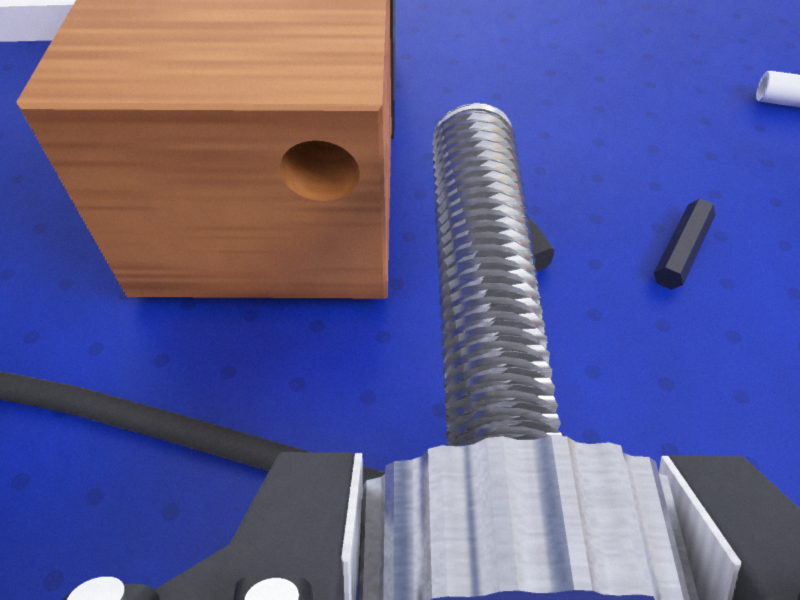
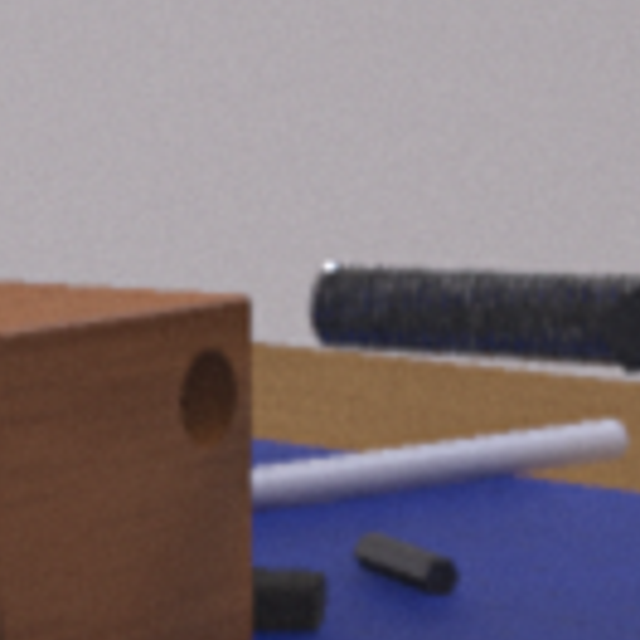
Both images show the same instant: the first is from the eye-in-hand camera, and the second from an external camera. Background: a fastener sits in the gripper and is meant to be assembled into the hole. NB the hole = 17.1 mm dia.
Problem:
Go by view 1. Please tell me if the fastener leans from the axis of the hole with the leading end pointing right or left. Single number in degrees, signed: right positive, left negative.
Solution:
0
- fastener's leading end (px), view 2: (330, 304)
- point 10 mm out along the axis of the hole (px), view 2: (257, 402)
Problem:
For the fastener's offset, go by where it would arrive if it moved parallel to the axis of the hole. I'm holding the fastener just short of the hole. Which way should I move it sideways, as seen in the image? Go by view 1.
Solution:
Left.
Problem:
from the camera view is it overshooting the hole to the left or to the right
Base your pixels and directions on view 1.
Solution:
to the right
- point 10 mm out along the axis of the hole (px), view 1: (316, 205)
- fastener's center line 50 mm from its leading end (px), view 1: (495, 355)
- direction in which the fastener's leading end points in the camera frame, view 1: [0.00, -0.81, 0.59]
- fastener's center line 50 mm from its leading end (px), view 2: (584, 319)
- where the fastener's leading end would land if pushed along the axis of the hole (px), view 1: (471, 120)
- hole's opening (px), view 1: (320, 172)
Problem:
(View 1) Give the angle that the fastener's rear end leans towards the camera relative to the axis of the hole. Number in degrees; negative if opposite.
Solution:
0
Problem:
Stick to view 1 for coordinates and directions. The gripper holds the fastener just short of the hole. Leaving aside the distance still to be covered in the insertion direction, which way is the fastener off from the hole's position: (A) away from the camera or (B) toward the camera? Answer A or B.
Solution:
B
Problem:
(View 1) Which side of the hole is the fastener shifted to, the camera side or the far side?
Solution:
The camera side, 14.6 mm.
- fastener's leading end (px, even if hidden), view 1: (472, 135)
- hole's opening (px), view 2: (209, 397)
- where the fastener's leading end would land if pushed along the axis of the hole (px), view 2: (308, 303)
